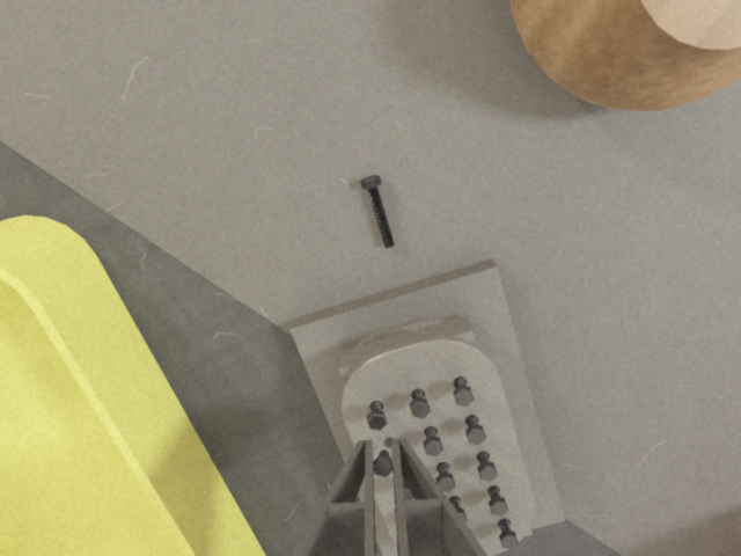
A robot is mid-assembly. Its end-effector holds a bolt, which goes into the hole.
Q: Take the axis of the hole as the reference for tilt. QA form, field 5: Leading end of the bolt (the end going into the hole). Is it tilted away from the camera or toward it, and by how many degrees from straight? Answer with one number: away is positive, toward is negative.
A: 29°

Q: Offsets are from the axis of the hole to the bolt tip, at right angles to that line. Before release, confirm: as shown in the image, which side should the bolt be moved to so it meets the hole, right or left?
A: Right

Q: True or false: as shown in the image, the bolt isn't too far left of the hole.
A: False

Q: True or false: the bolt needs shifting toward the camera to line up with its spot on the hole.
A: True

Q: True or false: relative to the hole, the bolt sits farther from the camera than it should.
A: True

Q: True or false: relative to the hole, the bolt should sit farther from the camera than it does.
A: False
